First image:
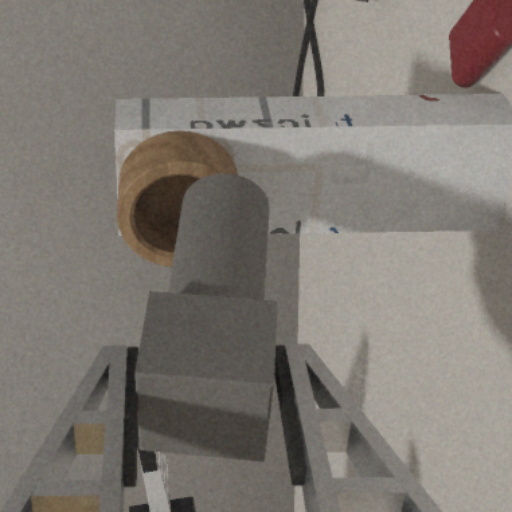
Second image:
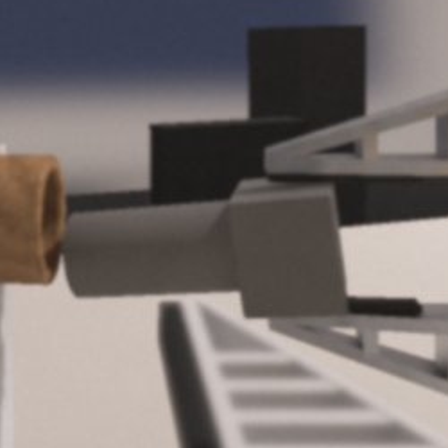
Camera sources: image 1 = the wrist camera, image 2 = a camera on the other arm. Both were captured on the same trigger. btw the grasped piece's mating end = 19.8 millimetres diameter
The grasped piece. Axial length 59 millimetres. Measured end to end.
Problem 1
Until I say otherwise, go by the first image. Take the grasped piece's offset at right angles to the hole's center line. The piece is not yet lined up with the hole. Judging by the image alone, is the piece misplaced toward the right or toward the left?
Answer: Toward the right

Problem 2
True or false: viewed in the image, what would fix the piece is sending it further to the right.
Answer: False

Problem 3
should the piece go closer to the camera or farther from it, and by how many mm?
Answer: farther from the camera, 4.6 mm

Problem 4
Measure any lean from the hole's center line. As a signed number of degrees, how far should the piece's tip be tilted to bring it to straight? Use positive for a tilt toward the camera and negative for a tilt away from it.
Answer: -8°

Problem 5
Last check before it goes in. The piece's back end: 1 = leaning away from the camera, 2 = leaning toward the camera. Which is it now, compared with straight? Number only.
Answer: 1

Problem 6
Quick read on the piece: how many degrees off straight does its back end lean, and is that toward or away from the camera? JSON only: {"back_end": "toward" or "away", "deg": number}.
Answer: {"back_end": "away", "deg": 8}

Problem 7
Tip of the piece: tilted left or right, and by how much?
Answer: Right by 9°

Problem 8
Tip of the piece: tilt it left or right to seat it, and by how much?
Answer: Left by 9°

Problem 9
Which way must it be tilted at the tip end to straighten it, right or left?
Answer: left
